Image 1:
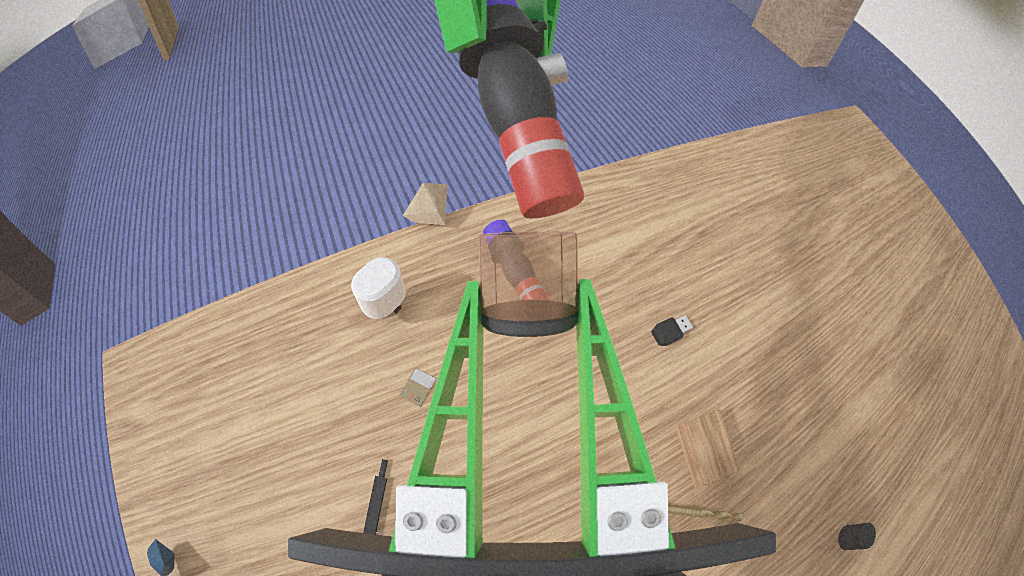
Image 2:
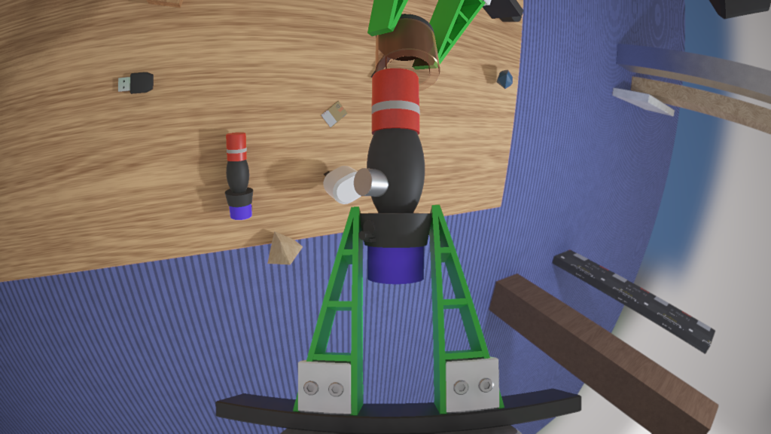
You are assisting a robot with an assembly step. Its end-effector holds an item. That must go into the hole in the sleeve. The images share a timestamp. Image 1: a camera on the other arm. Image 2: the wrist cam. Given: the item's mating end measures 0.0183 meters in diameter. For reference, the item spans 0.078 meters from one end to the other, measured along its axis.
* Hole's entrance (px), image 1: (527,233)
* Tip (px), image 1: (553,206)
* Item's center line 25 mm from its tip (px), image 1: (527,128)
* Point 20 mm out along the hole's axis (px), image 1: (526,160)
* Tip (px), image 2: (395,76)
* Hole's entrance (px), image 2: (407,72)
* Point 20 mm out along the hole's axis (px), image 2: (410,109)
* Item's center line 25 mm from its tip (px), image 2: (395,138)
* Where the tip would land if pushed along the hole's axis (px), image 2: (394,64)
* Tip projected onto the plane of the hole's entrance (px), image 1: (554,232)
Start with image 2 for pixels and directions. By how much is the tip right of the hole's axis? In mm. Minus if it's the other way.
-5
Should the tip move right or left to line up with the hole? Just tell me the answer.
Right
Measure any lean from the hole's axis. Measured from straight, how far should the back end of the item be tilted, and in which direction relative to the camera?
22°, toward the camera
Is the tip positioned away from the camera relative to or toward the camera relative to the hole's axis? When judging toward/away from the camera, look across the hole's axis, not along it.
Toward
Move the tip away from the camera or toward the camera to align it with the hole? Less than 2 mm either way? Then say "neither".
Away
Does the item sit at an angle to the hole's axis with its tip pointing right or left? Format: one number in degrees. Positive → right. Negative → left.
2
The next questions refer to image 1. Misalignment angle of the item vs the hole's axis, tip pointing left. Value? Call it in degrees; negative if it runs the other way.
-15
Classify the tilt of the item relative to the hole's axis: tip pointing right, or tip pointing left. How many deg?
Right, 15 degrees
